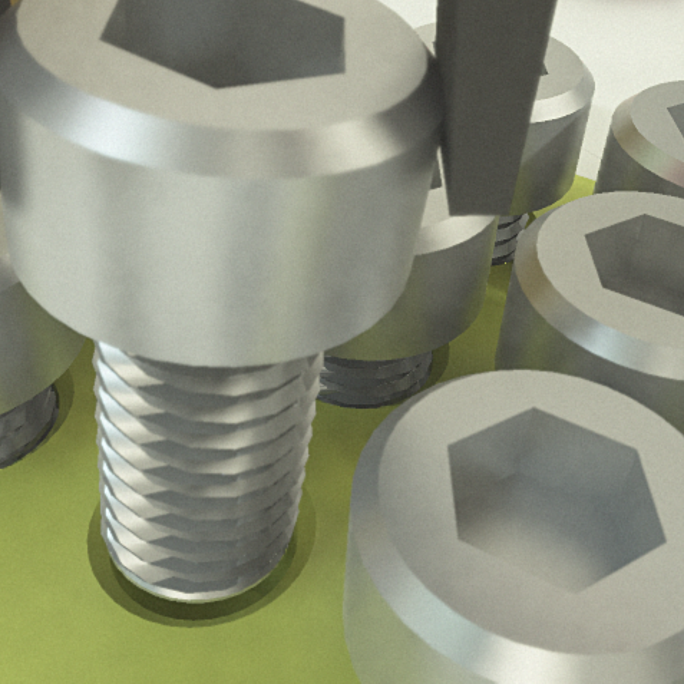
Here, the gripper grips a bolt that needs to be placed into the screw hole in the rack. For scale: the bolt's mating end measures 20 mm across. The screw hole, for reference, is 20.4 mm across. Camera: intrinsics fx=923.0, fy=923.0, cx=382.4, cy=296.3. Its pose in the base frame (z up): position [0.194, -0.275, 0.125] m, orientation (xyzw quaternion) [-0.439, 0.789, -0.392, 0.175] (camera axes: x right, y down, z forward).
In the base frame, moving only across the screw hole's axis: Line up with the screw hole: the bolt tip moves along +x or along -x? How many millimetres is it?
1.9 mm +x

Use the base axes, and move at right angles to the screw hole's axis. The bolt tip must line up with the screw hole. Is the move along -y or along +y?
-y

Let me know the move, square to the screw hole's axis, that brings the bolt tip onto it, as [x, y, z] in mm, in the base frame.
[1.9, -1.1, 0.0]

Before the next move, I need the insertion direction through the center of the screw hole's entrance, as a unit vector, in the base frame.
[0.00, 0.00, -1.00]

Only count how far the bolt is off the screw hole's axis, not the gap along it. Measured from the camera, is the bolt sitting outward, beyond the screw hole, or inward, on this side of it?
Inward

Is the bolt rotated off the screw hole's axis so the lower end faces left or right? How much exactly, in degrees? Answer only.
5° left

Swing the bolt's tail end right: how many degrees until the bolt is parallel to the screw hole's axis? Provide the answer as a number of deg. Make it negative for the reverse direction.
-5

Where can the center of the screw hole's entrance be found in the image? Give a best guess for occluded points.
(203, 525)

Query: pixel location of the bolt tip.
(200, 523)

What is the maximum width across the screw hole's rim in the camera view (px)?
192

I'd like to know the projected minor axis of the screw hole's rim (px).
153

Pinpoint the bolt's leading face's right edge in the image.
(285, 516)

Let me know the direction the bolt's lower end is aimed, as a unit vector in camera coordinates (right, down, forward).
[-0.16, 0.76, 0.62]

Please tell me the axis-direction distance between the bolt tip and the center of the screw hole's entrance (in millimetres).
3.3

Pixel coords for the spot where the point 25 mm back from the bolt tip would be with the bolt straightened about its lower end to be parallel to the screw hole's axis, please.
(183, 347)

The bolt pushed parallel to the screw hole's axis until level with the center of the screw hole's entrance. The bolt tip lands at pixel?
(201, 542)

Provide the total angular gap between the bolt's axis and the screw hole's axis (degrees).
5
